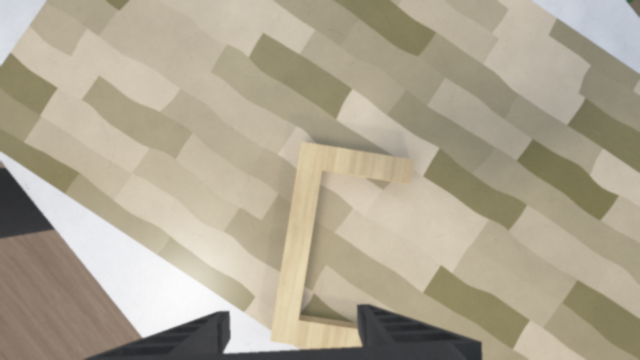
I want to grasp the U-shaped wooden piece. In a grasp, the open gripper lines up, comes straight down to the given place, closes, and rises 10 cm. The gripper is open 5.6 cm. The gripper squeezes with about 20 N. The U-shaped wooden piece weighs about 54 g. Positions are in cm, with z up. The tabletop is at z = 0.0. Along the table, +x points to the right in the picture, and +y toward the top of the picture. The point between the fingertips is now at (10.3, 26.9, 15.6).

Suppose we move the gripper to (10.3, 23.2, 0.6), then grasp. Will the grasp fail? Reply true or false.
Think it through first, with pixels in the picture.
Open fingertips: (269, 301) and (335, 298)
Their height above the table: 0.6 cm
Way in: clear.
The fingers overlap it by 0.8 cm from their tips.
Width at the pads: 2.2 cm
Once gripped, the pads press on it about 5° from head-on.
Weight: about 54 g
Center of mass: (324, 245), 5.6 cm horizontally from the middle of where it's gripped
The pads can hold that.
Answer: false

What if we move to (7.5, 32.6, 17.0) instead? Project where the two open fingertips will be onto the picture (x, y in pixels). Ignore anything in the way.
(153, 196) and (291, 191)

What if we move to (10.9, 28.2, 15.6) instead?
(242, 293) and (368, 288)

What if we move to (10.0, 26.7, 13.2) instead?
(233, 310) and (343, 305)

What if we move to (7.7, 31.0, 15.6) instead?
(171, 230) and (298, 225)
